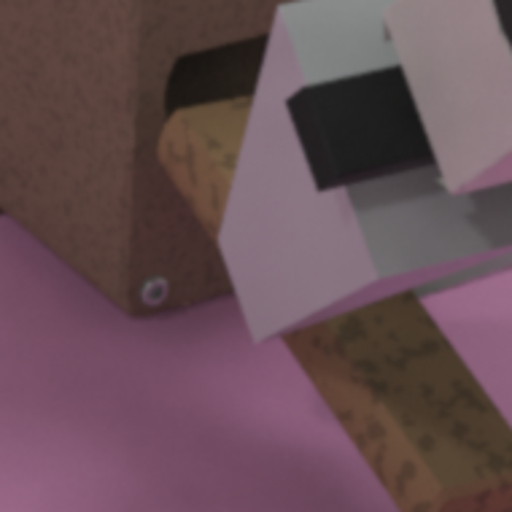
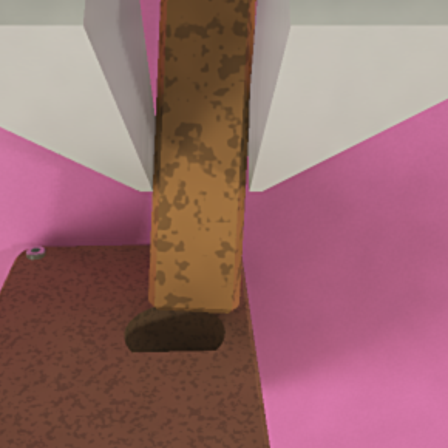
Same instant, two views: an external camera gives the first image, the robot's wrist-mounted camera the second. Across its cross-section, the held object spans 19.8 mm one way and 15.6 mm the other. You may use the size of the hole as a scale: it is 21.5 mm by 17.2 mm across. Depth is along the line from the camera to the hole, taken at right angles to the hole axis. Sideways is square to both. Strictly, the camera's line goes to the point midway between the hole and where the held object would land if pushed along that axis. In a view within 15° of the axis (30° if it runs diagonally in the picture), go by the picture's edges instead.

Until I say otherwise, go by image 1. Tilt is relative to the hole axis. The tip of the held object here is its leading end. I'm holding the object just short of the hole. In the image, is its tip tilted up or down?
Up
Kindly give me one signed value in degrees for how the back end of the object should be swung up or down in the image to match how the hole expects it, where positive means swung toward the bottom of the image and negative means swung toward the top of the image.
-14°
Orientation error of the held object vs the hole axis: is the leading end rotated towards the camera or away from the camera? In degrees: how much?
towards, 8 degrees
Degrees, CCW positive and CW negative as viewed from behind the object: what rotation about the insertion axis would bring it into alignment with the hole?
2°
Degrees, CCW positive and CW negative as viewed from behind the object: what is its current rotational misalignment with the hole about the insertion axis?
-2°
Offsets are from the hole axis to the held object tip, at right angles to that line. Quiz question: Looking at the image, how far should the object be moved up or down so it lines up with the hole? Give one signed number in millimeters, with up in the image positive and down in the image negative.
+6.1 mm
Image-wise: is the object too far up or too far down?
Too far down
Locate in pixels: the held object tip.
(212,123)
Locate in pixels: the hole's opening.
(223,81)
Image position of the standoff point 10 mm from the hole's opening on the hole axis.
(258,107)
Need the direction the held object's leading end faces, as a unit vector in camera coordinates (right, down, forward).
[-0.38, -0.72, 0.58]
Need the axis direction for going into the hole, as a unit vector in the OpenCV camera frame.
[-0.44, -0.50, 0.75]
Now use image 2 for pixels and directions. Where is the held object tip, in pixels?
(193,305)
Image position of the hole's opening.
(174,332)
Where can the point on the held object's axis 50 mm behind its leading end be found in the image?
(204,73)
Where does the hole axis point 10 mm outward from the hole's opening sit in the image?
(173,292)
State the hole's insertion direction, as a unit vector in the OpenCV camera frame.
[0.00, 0.93, 0.37]
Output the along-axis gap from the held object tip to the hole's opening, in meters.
0.0037 m
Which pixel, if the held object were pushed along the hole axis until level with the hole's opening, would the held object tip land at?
(193,319)
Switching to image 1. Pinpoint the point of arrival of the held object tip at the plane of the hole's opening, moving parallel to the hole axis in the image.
(199,114)
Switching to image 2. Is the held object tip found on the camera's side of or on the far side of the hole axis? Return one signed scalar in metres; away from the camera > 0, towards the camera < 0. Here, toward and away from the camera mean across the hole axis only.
+0.0045
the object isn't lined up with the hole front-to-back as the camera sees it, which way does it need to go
forward, toward the camera
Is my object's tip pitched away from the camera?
No.
